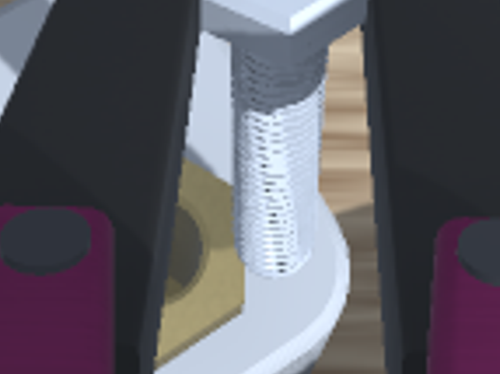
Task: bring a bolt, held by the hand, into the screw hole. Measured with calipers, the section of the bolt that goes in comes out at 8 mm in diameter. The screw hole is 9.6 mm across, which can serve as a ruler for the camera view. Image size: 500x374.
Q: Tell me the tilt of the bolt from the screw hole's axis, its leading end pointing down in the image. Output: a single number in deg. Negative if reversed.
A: 9.6
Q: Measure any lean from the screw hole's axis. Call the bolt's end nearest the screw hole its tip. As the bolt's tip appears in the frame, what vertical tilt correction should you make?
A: Tip tilted up
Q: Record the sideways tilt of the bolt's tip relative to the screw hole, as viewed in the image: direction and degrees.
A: Right, 3.7°
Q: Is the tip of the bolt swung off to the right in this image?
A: Yes.
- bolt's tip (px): (273, 238)
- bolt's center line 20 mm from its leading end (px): (277, 137)
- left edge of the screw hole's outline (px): (105, 246)
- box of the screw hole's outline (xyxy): [105, 197, 202, 299]
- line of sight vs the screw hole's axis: 13.8°
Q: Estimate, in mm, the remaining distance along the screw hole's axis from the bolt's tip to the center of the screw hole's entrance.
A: Unclear from nearly end-on: about 3 to 20 mm. A side view would help.
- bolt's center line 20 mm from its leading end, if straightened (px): (291, 176)
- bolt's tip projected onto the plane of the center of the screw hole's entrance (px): (269, 255)
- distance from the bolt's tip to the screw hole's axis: 11 mm
